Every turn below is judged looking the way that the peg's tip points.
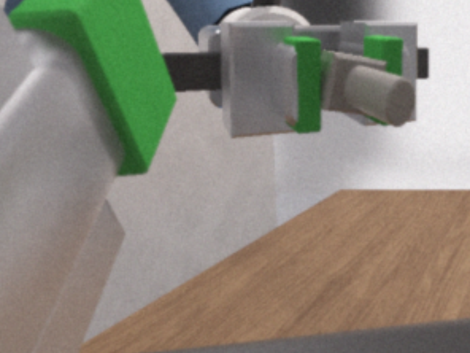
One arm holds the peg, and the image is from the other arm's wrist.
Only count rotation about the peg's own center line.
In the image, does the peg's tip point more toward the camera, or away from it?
Toward
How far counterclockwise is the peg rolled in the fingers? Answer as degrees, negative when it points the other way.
11
